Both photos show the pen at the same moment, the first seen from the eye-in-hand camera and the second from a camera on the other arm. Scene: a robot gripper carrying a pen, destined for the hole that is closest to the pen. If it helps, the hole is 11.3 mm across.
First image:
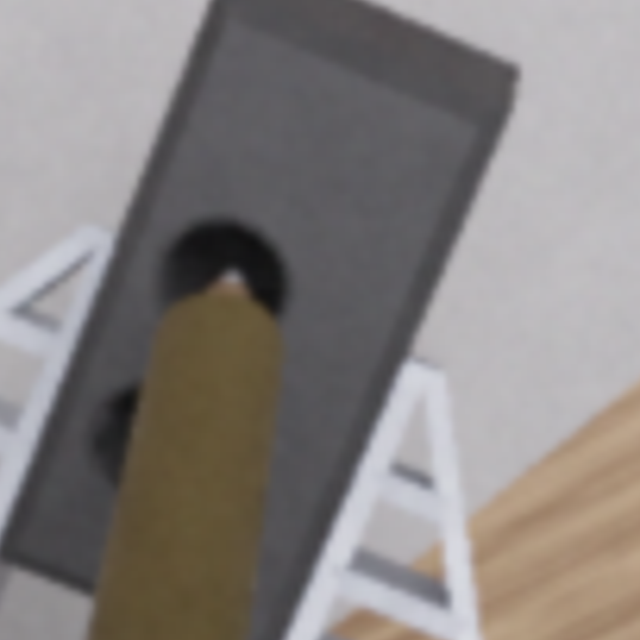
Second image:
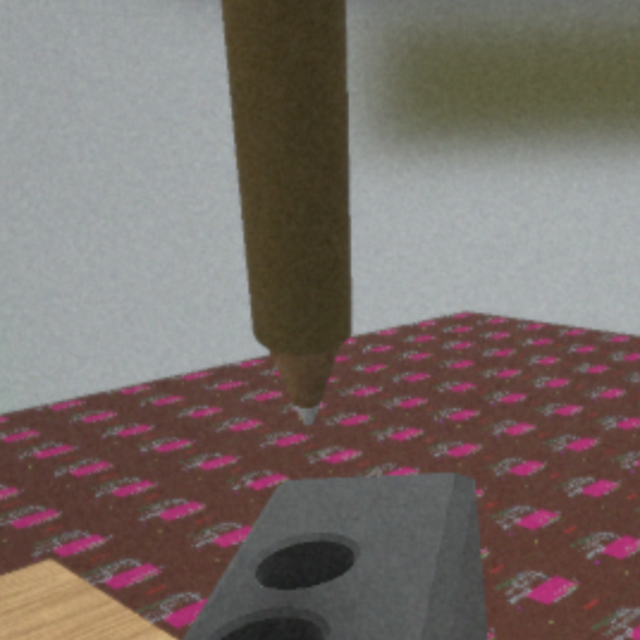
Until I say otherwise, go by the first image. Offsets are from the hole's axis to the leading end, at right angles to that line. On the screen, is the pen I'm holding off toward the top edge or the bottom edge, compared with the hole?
top

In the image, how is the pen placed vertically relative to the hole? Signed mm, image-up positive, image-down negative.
+3.0 mm

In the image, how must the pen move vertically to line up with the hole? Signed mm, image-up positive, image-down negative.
-3.0 mm

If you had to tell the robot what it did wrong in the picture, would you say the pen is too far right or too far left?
I'd say it's too far right.

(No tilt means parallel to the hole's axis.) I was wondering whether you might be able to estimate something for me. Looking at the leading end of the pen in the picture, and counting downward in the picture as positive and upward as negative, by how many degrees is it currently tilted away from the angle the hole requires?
-18°

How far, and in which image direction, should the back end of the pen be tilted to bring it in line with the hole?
2° to the left

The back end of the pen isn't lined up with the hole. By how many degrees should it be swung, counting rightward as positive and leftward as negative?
-2°

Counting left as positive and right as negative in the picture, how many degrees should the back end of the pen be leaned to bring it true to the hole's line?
2°
